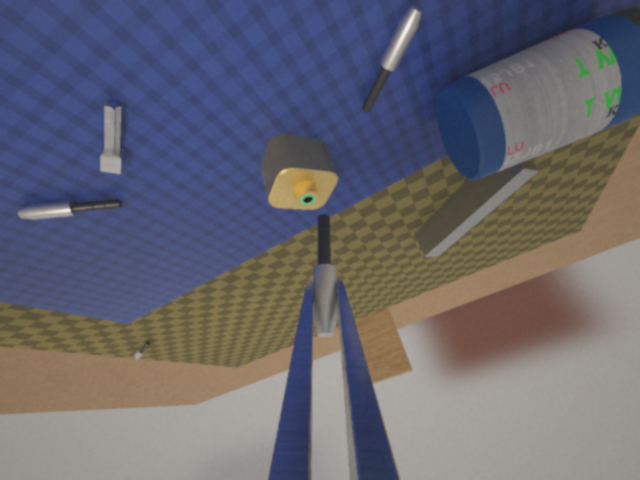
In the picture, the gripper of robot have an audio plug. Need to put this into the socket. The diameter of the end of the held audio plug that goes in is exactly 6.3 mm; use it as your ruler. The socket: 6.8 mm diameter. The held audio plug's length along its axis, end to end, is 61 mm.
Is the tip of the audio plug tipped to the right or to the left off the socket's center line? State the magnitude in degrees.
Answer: right, 14 degrees
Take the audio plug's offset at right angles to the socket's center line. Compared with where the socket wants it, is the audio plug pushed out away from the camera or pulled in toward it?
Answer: Pulled in
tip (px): (323, 216)
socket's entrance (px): (308, 199)
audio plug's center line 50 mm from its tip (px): (325, 310)
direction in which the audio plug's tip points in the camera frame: [0.00, -0.86, 0.51]
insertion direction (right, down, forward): [-0.24, -0.82, 0.52]
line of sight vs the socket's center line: 51 degrees
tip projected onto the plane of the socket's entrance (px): (306, 162)
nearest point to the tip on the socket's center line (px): (323, 249)
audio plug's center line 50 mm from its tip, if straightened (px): (352, 306)
